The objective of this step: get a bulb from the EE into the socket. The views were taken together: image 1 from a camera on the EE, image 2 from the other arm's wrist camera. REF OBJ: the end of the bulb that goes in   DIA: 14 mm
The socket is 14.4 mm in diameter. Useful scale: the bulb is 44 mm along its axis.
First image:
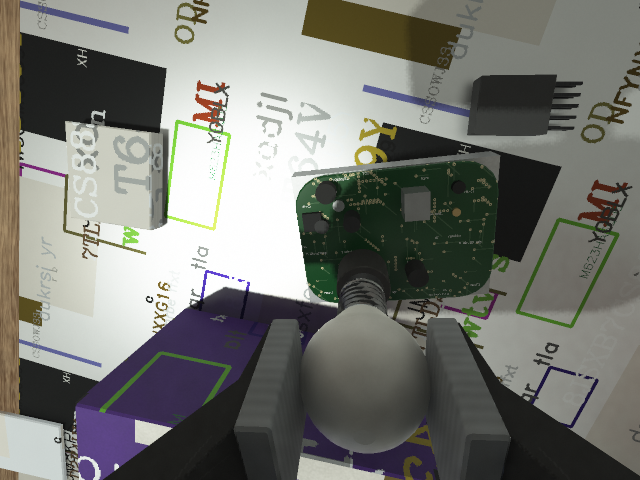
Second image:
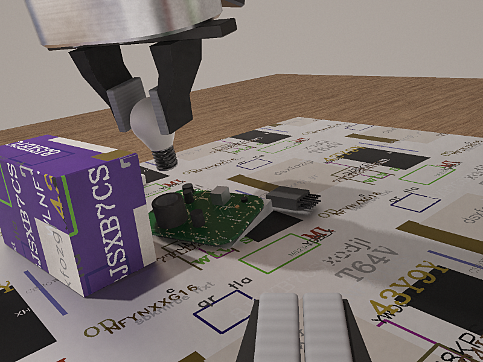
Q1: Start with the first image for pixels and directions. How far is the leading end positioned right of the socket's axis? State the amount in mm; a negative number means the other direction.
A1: -0.6
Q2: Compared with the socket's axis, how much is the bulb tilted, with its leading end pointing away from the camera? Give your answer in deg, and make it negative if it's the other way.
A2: -1
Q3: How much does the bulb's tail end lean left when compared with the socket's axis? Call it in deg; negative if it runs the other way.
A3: 1
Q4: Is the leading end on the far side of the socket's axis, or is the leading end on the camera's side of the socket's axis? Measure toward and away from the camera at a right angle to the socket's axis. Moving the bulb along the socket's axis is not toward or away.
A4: camera's side
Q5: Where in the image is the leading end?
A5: [362, 296]
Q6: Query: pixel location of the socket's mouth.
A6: [363, 290]
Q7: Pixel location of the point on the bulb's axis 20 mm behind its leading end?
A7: [362, 342]
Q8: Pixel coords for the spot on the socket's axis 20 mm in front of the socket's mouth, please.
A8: [365, 324]
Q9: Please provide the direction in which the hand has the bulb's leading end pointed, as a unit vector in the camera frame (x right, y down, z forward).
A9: [0.11, -0.40, 0.91]
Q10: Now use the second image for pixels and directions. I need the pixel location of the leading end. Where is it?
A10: [167, 166]
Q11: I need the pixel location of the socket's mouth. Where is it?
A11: [166, 199]
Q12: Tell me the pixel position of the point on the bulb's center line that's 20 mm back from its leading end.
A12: [158, 136]
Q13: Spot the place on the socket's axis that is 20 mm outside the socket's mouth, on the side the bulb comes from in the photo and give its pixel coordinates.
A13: [158, 171]
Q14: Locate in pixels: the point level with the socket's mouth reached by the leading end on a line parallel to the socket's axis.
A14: [174, 192]
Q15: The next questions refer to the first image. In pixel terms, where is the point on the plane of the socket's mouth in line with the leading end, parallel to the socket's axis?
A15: [360, 268]
